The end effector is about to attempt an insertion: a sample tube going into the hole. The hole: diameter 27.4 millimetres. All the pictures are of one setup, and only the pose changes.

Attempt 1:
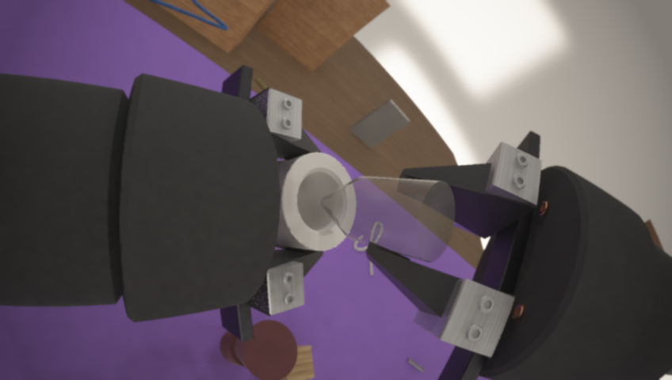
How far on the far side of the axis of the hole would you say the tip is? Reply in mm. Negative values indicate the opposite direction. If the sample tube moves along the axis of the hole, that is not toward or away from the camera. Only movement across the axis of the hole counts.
1
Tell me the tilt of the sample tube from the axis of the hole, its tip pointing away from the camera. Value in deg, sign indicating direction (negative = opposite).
5.2
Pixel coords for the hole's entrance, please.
(323, 201)
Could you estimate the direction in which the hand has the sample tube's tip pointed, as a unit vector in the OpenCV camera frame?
[-0.64, -0.08, 0.76]
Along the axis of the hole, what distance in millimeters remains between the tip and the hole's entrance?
1 mm

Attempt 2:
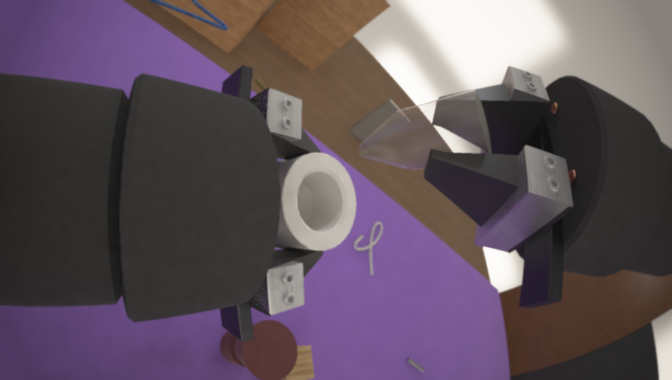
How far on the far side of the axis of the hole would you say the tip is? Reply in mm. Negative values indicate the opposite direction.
16
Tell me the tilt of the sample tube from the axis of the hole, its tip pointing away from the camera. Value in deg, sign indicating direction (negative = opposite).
-4.9
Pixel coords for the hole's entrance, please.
(323, 201)
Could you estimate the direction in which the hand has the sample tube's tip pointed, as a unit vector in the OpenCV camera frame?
[-0.75, 0.12, 0.65]
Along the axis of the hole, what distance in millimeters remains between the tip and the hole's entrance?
14 mm
